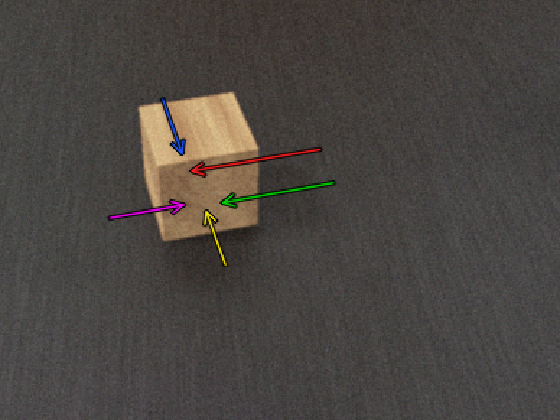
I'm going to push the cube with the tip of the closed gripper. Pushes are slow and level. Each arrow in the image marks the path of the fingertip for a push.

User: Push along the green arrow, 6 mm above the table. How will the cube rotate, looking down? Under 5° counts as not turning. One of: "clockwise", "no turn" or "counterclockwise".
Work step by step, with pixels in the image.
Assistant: The push goes from (333, 182) to (222, 202).
In the image, it goes mostly left.
The center of mass is at (198, 165). Projected to the push's height, it's at (199, 189).
The push's line passes below the center of mass.
Pushing left, below the center of mass, turns it clockwise.
Answer: clockwise
